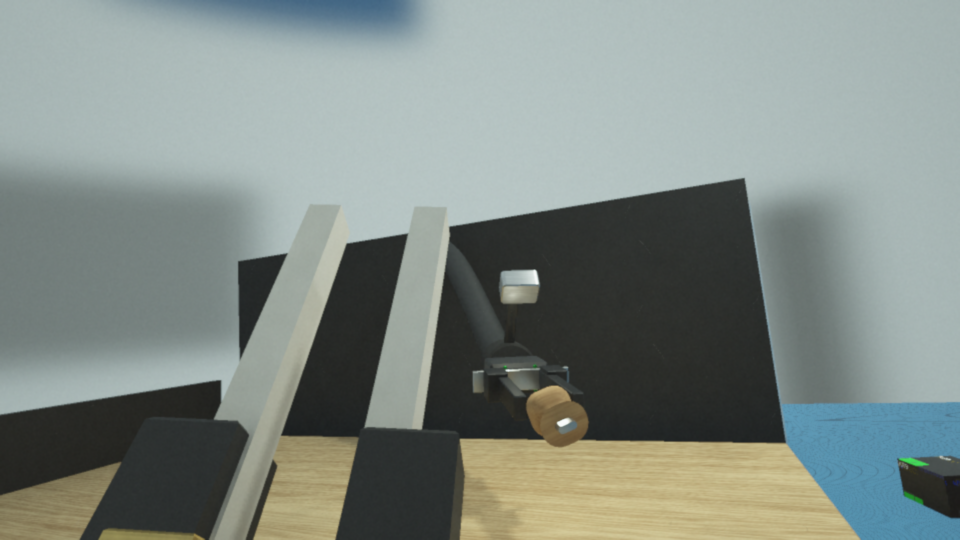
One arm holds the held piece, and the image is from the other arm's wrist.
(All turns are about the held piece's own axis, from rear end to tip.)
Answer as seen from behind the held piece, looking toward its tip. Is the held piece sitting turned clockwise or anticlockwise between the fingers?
Clockwise
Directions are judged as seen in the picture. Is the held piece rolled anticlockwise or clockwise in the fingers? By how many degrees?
Anticlockwise, 20 deg
